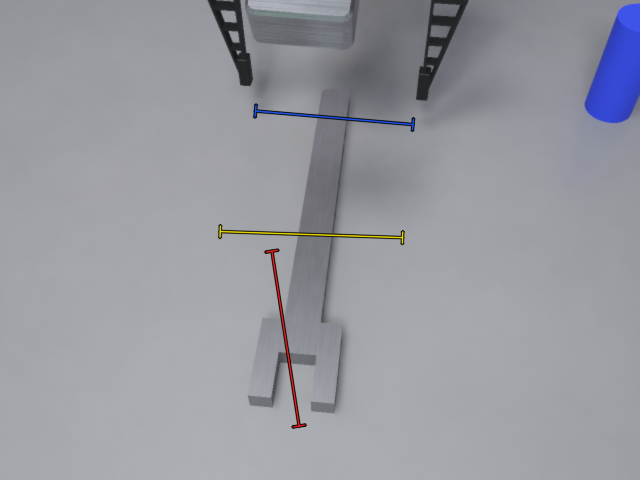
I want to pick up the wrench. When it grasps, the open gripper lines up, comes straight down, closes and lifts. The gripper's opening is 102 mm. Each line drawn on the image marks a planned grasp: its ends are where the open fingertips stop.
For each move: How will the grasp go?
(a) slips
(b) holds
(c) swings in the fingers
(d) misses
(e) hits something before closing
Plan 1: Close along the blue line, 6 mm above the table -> c
